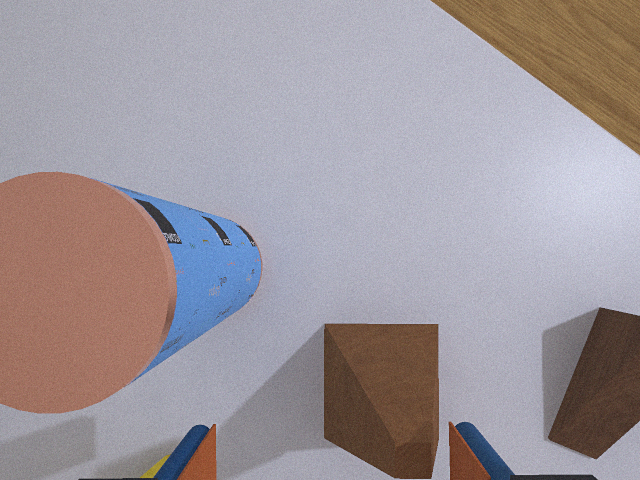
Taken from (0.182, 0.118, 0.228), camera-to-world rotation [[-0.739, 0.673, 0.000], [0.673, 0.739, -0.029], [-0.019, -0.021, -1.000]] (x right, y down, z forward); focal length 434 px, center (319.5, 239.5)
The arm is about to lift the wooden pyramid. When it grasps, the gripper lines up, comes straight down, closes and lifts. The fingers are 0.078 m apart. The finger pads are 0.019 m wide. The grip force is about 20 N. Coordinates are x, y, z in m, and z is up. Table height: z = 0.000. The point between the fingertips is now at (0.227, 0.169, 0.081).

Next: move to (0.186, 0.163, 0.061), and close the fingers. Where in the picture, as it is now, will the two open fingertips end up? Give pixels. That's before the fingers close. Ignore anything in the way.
(297, 344) and (502, 341)

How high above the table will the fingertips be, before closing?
0.061 m

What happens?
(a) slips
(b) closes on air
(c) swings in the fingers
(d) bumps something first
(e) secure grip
b

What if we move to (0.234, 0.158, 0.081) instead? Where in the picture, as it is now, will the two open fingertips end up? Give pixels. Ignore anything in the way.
(178, 443) and (410, 441)

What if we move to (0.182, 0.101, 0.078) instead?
(183, 216) and (407, 211)
